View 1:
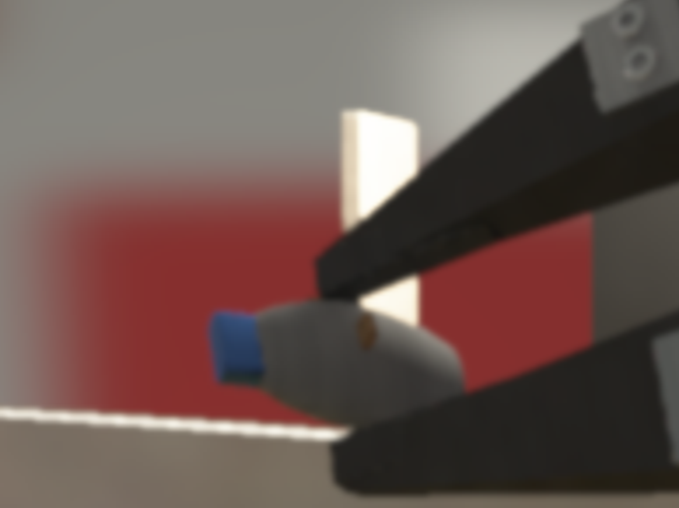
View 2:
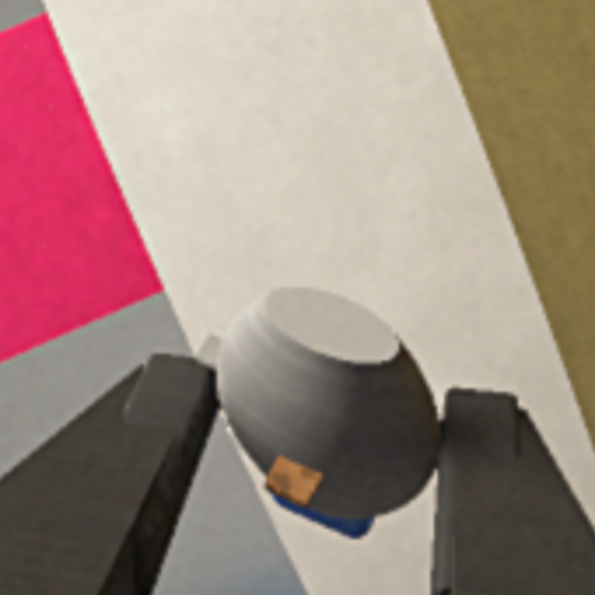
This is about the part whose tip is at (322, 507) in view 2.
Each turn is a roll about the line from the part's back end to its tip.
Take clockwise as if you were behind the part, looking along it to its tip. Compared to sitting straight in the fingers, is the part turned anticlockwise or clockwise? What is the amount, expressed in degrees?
Clockwise, 18°
